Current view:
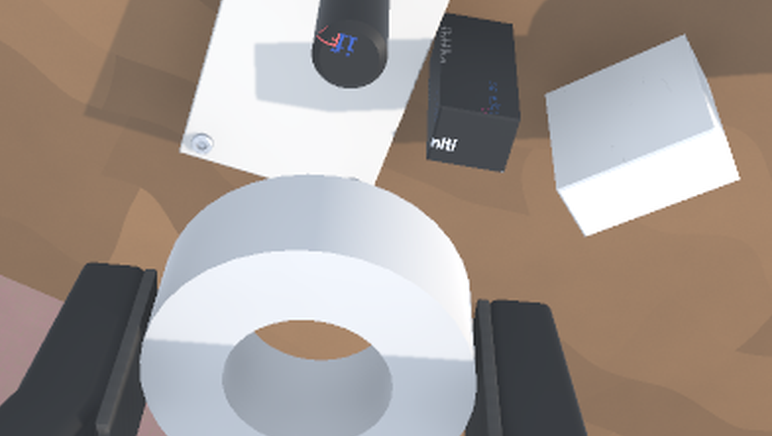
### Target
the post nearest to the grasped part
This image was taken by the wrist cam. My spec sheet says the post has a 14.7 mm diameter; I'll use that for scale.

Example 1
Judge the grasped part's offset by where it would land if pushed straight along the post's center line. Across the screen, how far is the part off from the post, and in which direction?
1.2 mm to the left
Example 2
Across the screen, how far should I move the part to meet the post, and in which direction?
1.2 mm to the right
